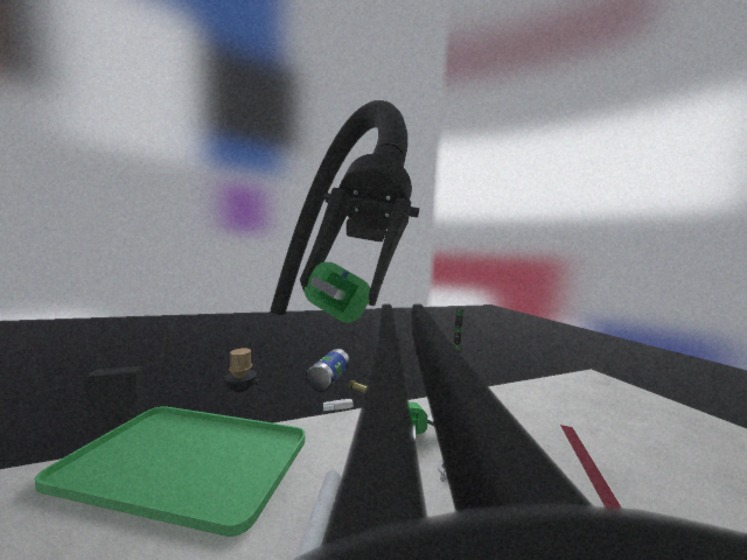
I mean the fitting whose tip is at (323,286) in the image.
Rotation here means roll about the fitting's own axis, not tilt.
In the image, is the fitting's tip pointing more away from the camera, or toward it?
Toward
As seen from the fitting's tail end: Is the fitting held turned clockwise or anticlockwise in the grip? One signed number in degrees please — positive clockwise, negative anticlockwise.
-19
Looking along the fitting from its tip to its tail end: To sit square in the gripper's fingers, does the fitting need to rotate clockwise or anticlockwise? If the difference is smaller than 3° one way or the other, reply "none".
Anticlockwise
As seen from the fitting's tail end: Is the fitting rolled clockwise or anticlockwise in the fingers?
Anticlockwise
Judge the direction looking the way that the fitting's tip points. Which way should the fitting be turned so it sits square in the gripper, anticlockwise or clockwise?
Clockwise
